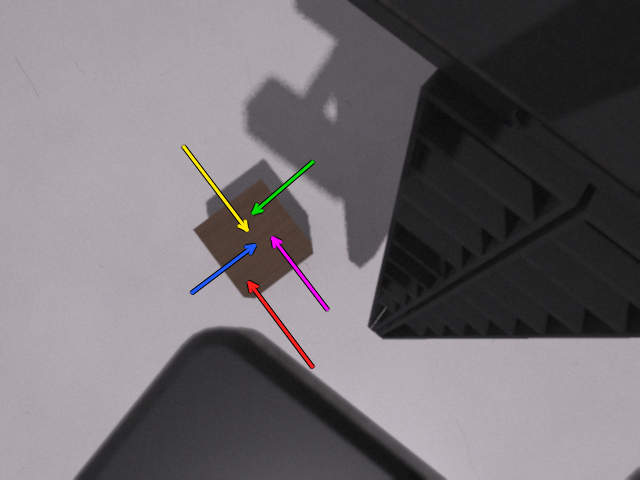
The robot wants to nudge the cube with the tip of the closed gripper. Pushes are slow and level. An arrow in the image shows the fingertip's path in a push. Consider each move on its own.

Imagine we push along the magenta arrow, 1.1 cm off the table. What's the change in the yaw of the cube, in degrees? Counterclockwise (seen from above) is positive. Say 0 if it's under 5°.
49

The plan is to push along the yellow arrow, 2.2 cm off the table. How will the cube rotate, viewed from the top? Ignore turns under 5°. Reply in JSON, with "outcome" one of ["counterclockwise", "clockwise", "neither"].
{"outcome": "neither"}
